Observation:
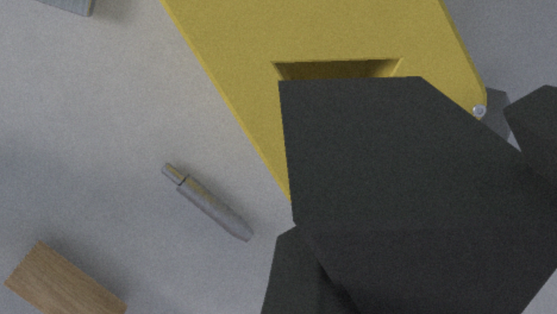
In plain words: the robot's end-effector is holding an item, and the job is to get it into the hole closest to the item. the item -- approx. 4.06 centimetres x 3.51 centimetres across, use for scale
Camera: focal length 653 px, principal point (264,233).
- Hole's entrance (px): (336,97)
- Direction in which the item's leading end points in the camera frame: [0.00, -0.39, 0.92]
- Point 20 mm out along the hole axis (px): (343,110)
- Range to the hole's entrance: 22.5 cm
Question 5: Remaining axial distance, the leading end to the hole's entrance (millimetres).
Can't tell exactly when looking along the axis: probably 27 to 51 mm. A side view would settle it.
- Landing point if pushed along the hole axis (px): (336,97)
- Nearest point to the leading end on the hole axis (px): (347,117)
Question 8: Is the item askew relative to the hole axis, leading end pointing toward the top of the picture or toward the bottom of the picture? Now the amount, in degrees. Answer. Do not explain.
0°
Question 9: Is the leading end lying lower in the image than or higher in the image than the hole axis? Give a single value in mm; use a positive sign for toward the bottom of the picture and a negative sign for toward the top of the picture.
0
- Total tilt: 0°
